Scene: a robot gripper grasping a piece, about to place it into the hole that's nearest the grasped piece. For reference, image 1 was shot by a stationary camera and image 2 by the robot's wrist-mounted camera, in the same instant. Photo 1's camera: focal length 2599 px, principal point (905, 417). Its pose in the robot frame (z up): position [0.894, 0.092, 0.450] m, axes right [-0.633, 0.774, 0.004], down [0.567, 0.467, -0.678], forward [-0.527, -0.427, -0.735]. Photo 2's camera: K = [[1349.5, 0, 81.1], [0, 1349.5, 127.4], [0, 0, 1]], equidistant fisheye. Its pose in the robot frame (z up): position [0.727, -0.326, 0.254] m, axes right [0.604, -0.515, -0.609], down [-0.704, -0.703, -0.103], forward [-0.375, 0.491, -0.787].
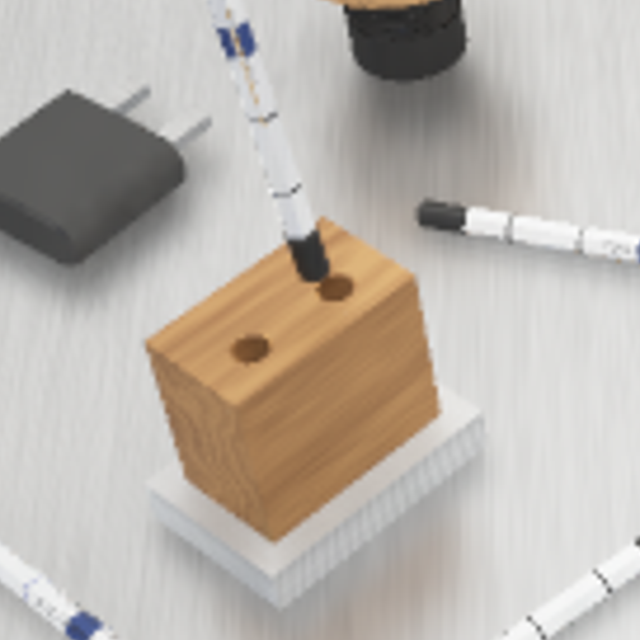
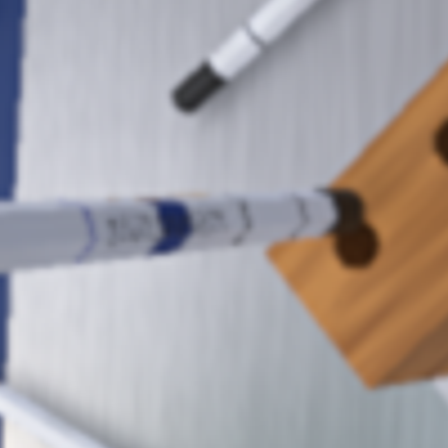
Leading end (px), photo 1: (315, 275)
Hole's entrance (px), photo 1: (335, 287)
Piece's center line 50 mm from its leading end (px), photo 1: (252, 84)
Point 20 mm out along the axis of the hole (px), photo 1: (320, 219)
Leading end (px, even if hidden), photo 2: (346, 210)
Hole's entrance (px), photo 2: (356, 244)
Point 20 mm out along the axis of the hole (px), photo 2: (297, 240)
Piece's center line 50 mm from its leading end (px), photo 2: (200, 222)
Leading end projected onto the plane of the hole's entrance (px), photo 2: (370, 213)
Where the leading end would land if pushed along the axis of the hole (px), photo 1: (322, 305)

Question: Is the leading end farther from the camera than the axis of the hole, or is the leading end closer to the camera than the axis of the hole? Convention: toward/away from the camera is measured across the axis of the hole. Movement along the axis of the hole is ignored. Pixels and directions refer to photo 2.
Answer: Closer

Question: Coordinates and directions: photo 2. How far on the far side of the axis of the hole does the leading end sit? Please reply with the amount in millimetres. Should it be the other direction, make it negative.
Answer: -2

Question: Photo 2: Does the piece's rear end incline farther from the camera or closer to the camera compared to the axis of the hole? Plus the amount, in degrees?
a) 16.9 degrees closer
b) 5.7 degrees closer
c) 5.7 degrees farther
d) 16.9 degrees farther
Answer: b

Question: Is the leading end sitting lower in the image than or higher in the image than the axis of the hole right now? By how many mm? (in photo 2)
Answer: Higher, 5 mm

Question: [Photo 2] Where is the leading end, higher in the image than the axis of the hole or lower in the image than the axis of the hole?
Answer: Higher

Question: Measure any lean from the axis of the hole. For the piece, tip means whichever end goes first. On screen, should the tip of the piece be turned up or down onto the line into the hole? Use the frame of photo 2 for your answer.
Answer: down

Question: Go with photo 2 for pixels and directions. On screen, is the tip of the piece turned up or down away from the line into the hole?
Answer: up

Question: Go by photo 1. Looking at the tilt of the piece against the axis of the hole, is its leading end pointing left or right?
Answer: Right

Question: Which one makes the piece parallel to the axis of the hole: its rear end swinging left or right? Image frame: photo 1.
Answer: Right

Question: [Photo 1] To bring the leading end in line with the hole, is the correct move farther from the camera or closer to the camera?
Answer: Farther

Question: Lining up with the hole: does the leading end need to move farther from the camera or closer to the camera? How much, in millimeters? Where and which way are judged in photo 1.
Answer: Farther, 5 mm
